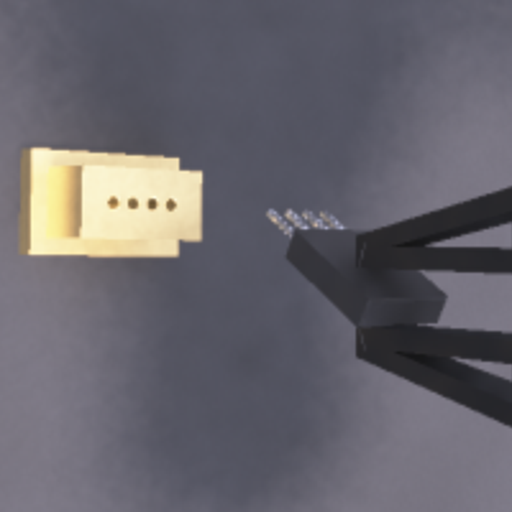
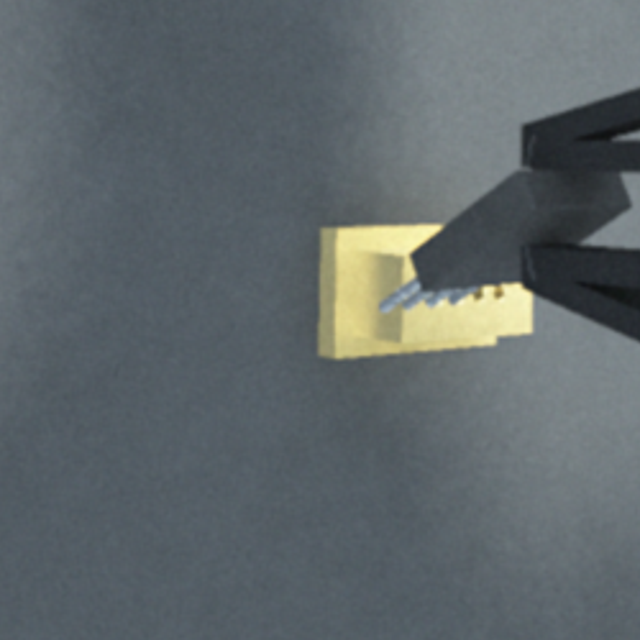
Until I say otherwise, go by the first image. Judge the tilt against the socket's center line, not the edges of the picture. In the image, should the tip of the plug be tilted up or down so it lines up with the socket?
down
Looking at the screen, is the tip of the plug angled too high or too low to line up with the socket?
Too high
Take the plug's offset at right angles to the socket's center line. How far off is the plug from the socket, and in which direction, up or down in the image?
1 mm down
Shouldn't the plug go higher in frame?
Yes
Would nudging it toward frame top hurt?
No
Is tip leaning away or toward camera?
away
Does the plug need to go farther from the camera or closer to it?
Closer to the camera, by 14 mm.
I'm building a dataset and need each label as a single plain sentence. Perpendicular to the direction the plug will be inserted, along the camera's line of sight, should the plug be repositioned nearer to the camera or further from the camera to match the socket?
It should be repositioned nearer to the camera.
